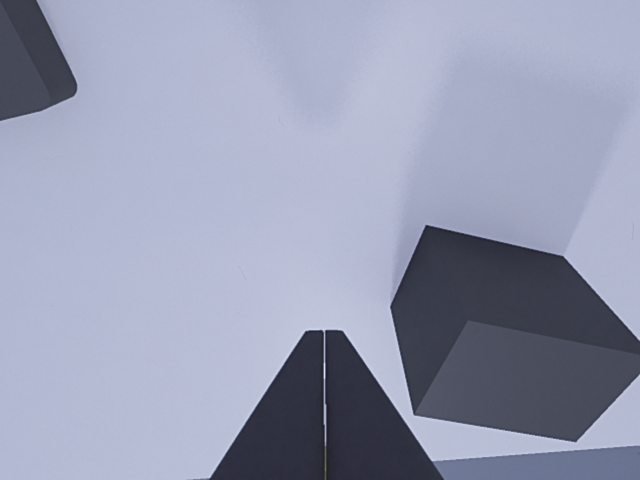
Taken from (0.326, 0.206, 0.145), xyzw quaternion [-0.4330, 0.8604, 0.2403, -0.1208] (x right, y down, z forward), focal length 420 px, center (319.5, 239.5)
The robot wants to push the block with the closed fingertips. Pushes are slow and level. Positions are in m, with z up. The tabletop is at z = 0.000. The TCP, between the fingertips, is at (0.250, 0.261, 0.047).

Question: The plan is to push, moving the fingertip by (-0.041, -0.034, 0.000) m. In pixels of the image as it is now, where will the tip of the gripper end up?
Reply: (480, 361)

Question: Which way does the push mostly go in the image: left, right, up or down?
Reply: right

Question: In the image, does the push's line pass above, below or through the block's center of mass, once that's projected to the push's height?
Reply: Through it

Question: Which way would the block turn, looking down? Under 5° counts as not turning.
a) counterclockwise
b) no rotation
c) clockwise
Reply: b

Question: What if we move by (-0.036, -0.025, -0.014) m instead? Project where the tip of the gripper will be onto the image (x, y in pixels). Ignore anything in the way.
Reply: (437, 335)

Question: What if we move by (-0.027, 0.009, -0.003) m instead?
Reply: (348, 382)
